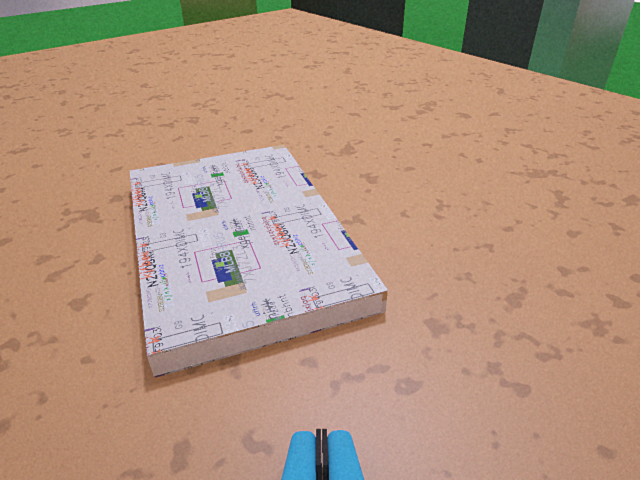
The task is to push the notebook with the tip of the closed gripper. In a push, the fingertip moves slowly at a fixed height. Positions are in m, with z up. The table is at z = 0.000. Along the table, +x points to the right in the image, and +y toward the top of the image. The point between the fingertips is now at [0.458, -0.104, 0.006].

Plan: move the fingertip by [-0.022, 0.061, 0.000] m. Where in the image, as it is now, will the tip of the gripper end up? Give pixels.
[264, 297]

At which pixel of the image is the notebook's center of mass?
[236, 229]

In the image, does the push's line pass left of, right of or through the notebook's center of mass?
Through it

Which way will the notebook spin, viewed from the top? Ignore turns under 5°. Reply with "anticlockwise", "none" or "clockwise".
none
